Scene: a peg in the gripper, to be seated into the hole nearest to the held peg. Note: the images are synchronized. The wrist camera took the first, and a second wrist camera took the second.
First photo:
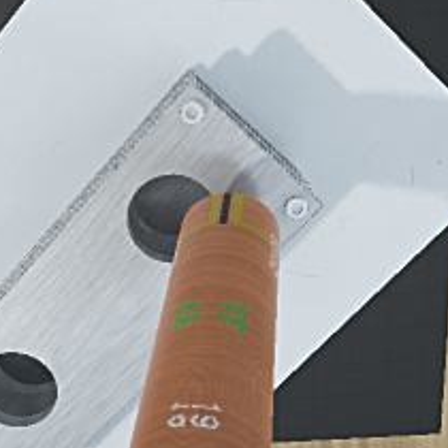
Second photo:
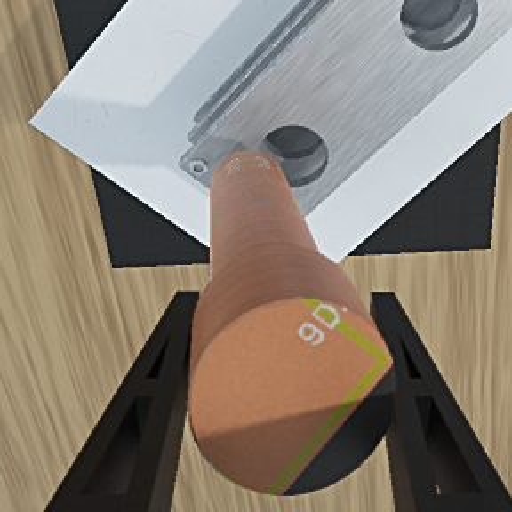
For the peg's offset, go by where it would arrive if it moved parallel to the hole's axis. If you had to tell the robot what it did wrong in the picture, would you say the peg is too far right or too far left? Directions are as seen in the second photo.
I'd say it's too far left.

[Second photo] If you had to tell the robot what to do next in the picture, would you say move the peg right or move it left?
I'd say move it right.

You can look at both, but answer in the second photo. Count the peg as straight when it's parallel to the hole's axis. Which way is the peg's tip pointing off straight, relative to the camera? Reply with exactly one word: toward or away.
away

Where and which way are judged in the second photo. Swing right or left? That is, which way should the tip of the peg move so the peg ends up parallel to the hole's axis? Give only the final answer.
Right

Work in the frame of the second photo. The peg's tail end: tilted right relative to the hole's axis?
Yes

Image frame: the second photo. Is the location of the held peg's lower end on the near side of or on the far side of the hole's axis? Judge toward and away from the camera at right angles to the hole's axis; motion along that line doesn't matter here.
Far side

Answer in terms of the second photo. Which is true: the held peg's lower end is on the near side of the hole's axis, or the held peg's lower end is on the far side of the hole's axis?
Far side
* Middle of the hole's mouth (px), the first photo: [172, 219]
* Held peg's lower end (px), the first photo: [230, 235]
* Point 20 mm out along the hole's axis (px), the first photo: [171, 241]
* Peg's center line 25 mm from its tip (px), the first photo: [221, 296]
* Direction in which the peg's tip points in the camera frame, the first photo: [0.12, -0.60, 0.79]
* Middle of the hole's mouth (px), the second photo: [292, 157]
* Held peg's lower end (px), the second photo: [248, 187]
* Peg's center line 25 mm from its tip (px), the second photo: [253, 210]
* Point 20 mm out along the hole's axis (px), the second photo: [293, 187]
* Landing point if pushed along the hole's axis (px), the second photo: [251, 159]
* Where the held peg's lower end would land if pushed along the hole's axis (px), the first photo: [226, 216]
